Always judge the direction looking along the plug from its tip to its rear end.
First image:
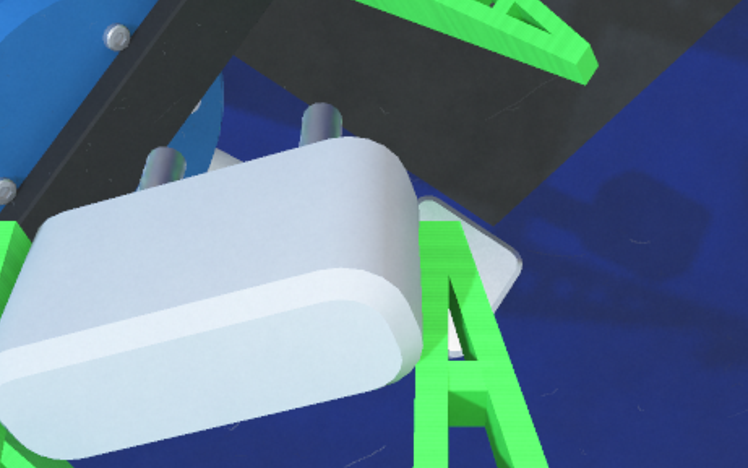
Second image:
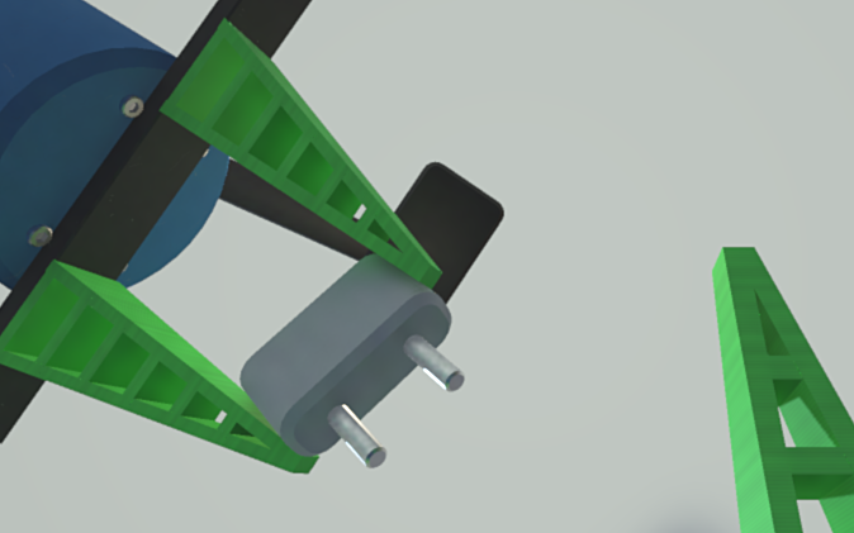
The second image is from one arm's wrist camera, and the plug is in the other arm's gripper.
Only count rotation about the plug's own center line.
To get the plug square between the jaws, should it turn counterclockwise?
Yes

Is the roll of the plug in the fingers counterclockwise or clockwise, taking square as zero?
Clockwise
